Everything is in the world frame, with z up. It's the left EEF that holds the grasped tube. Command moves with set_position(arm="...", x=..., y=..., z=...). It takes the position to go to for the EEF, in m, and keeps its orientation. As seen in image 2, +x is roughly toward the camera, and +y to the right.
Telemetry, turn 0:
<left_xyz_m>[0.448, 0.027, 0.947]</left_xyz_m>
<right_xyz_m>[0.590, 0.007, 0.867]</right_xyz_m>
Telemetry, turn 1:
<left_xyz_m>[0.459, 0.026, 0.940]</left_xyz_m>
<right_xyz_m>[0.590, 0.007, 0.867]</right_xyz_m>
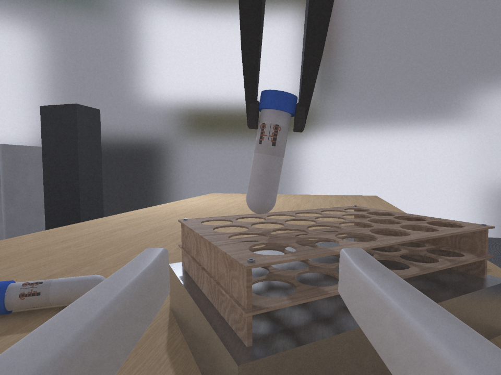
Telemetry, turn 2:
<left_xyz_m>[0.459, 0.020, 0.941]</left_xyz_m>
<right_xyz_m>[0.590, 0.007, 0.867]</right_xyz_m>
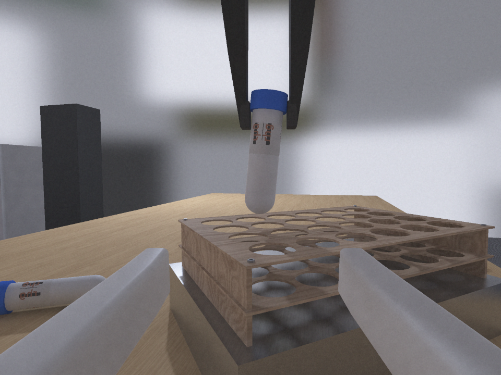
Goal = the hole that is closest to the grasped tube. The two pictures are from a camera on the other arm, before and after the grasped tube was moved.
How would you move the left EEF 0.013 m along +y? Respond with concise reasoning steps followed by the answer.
Now at [0.459, 0.020, 0.941]
Move by [0.000, 0.013, 0.000]
x: 0.459 + 0.000 = 0.459
y: 0.020 + 0.013 = 0.033
z: 0.941 + 0.000 = 0.941
So: set_position(arm="left", x=0.459, y=0.033, z=0.941)
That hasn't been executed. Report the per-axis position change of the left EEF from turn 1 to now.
[0.000, -0.006, 0.001]
